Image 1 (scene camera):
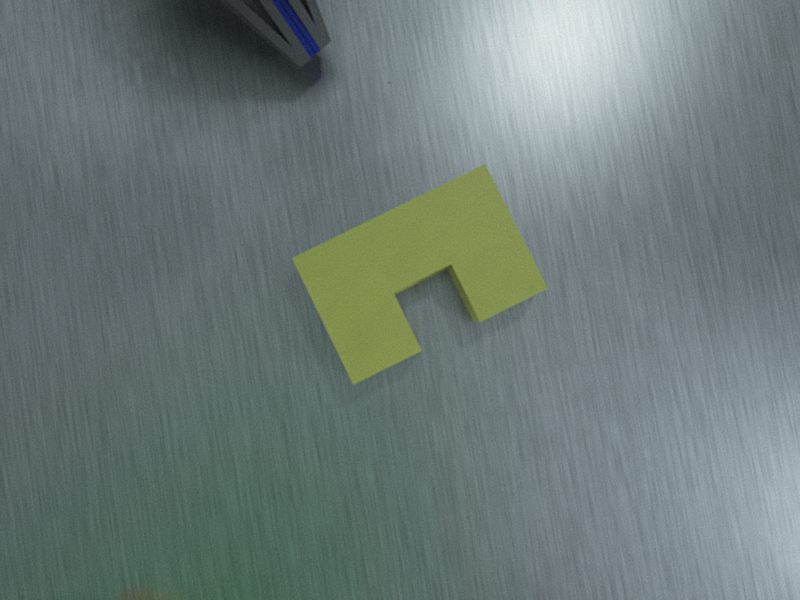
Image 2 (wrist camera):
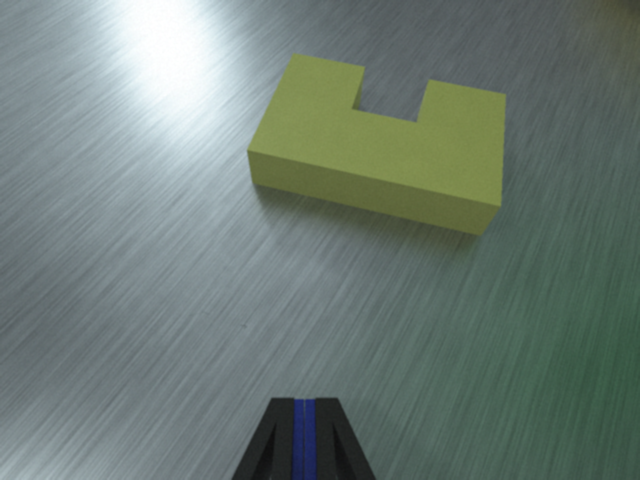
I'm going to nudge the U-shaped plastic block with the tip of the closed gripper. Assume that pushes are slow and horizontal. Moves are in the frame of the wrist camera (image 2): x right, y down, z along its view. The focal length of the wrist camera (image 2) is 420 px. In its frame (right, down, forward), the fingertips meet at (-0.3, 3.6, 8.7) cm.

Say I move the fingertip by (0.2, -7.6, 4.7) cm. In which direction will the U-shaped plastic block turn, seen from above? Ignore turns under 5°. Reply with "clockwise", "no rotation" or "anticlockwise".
clockwise

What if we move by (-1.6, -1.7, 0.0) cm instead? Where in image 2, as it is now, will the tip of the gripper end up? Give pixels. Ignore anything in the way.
(228, 331)
